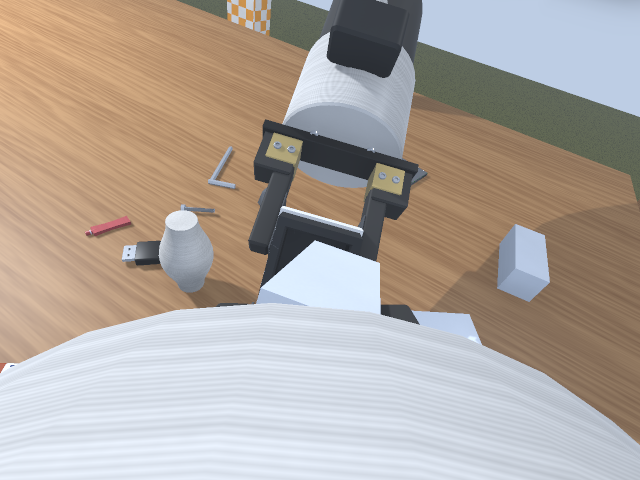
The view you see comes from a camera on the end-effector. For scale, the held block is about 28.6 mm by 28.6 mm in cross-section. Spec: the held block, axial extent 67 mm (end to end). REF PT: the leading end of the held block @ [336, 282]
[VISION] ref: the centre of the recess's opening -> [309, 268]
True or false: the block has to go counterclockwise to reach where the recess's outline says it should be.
True.

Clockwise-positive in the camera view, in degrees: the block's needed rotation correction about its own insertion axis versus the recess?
-2°

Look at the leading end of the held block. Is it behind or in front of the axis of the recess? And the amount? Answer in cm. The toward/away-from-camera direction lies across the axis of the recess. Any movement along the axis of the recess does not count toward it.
0.20 cm behind

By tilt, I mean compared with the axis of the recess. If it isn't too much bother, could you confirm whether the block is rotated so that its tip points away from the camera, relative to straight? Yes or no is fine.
Yes

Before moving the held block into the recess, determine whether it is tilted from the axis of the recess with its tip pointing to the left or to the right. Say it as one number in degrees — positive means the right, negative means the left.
9

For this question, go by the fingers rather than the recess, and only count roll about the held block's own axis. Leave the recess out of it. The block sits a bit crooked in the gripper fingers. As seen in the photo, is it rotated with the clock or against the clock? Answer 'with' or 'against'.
with

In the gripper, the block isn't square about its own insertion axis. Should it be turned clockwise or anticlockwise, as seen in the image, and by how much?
anticlockwise, 18°
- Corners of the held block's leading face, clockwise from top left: [315, 240], [379, 263], [357, 323], [295, 300]
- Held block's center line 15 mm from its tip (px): [331, 293]
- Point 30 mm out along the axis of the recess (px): [305, 290]
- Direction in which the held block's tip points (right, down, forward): [0.17, -0.16, 0.97]
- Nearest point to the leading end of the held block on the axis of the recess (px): [308, 277]
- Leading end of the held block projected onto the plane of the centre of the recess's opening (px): [335, 272]
